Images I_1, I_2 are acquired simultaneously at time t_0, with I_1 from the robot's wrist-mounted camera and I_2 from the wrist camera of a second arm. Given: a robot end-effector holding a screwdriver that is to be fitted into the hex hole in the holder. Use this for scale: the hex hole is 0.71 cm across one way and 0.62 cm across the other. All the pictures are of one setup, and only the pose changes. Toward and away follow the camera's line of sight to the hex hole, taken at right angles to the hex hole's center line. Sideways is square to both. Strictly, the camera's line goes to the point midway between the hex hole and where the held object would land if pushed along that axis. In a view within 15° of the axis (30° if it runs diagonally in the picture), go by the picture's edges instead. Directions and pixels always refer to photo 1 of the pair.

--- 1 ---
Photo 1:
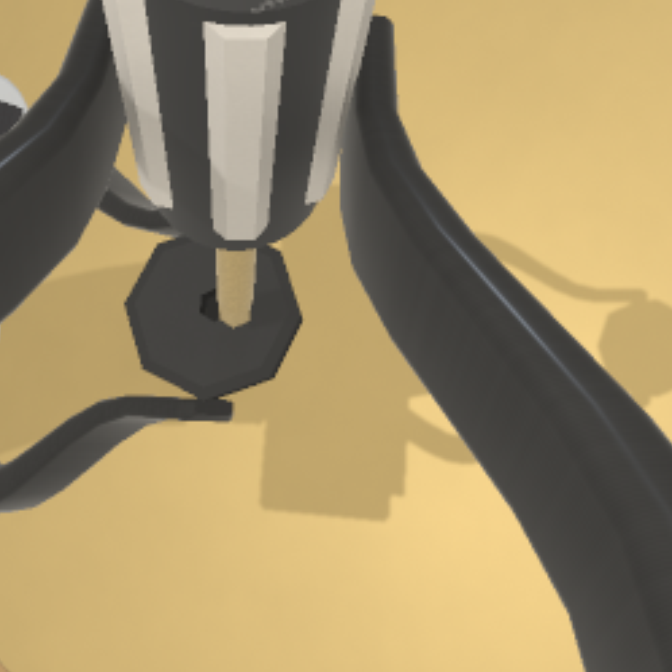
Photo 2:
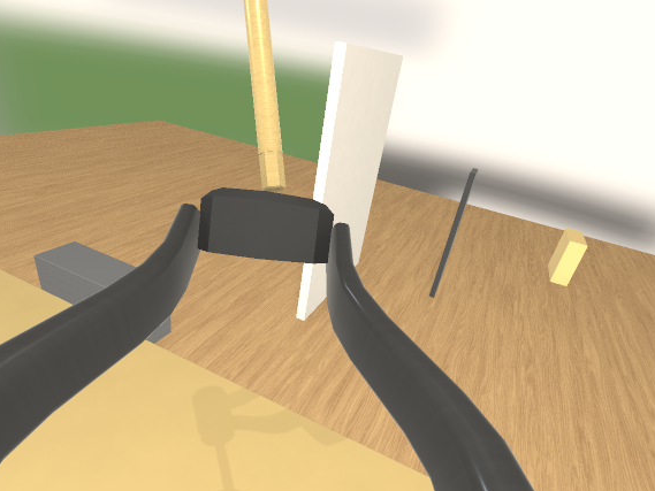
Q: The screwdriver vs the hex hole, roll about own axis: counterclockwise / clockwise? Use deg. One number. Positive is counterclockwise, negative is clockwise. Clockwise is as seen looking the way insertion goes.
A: 0

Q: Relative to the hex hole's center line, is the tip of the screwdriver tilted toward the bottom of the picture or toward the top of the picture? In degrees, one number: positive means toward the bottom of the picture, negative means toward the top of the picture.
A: +11

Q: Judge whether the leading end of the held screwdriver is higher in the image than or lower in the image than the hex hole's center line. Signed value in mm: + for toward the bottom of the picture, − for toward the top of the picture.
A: +1.8

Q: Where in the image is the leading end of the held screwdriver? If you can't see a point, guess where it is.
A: (235, 312)

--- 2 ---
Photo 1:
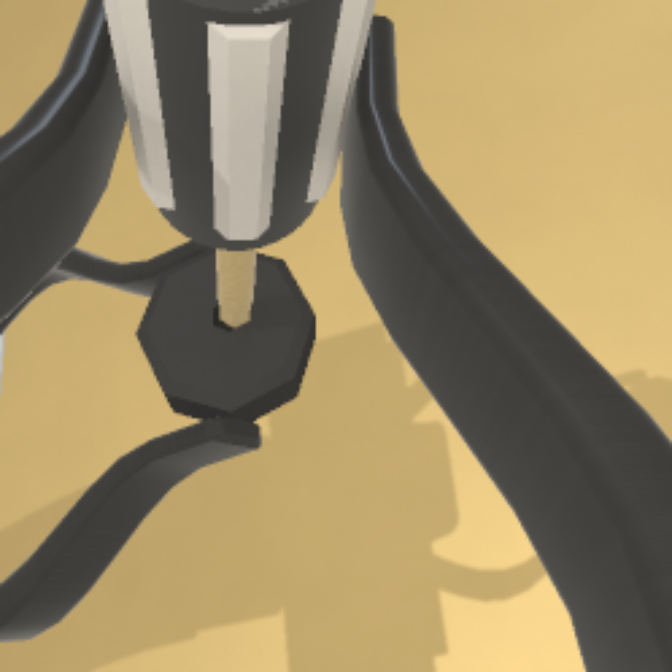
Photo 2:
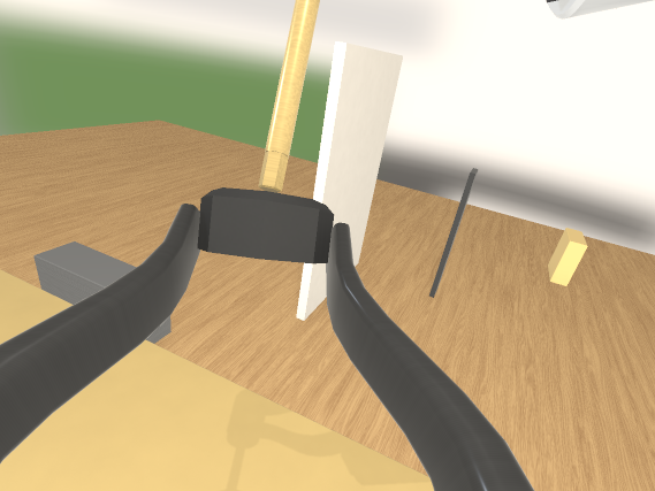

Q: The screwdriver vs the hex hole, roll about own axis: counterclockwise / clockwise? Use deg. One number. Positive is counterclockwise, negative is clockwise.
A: -8

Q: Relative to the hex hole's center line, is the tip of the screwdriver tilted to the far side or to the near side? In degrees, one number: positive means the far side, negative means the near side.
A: +6

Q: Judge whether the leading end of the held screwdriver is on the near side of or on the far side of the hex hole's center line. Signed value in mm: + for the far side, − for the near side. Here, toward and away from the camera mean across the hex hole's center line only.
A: -0.7

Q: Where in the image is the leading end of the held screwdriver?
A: (235, 312)

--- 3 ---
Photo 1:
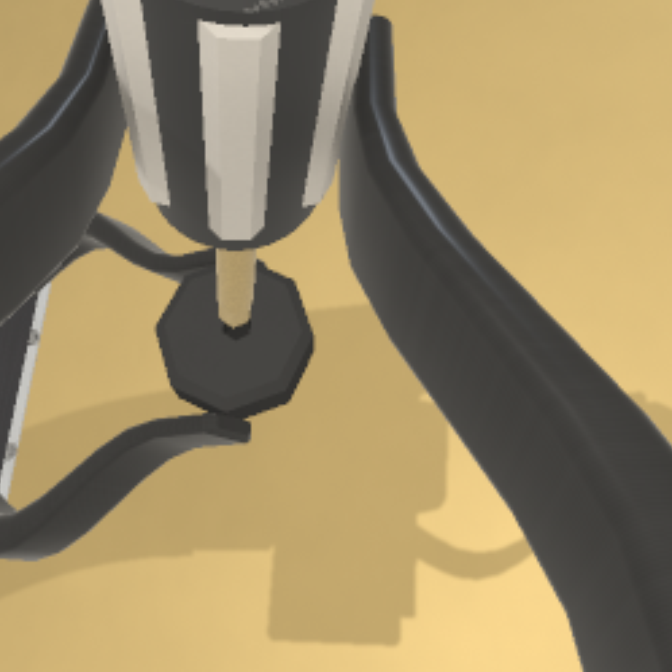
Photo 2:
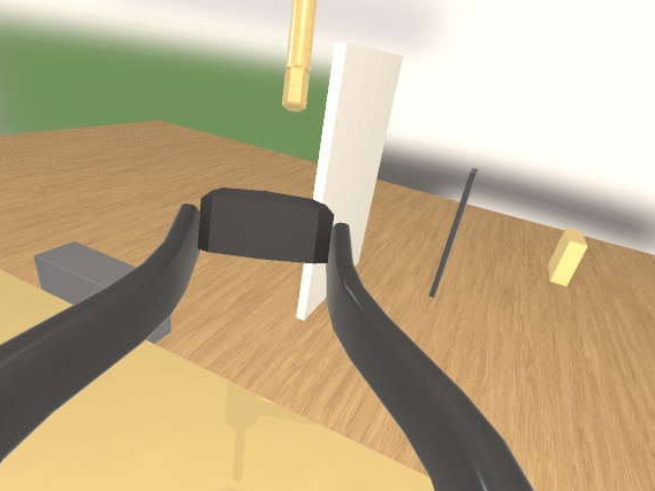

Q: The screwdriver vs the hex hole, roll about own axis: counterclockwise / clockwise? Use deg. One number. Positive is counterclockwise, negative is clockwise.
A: -2

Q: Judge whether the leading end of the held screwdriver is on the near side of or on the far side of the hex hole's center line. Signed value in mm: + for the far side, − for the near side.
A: -5.2

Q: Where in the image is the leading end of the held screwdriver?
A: (235, 312)

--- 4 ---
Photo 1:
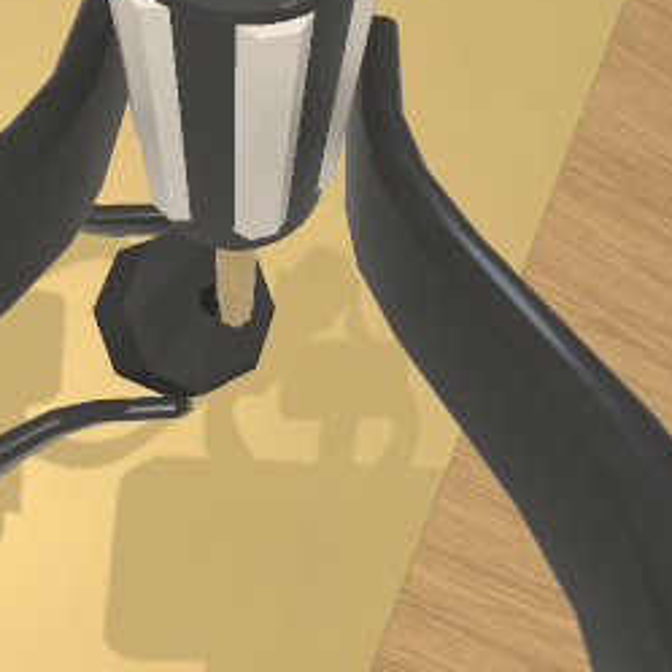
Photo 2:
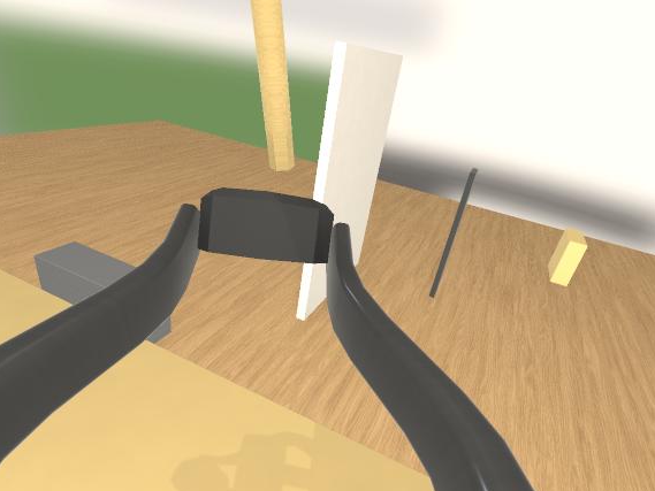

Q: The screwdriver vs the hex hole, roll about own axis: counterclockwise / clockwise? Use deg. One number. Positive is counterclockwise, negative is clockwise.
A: +3

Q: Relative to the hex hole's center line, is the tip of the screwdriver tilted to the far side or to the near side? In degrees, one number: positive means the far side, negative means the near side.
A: +30

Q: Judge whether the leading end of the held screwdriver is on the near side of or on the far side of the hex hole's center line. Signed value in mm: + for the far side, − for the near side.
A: -0.8

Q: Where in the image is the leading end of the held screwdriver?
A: (235, 312)

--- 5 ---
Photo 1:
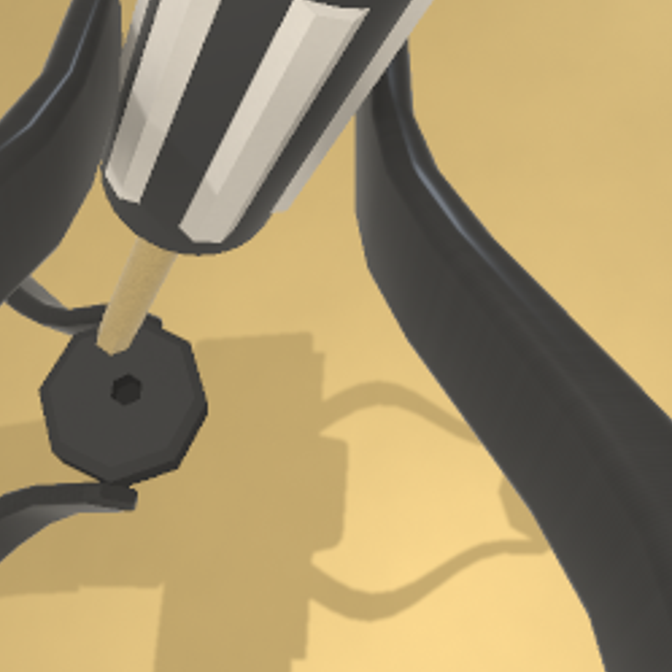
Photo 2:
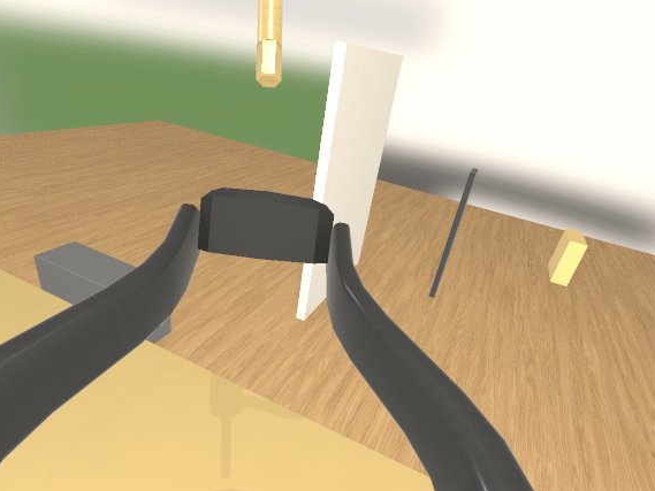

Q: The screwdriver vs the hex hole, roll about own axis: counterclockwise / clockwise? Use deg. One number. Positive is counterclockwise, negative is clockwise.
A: 0

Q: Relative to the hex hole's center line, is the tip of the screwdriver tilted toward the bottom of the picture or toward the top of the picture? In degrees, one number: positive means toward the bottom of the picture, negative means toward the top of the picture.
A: +4

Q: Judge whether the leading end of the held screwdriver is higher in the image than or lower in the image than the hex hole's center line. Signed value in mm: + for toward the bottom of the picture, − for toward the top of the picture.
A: -2.8

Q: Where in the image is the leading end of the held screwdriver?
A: (113, 338)
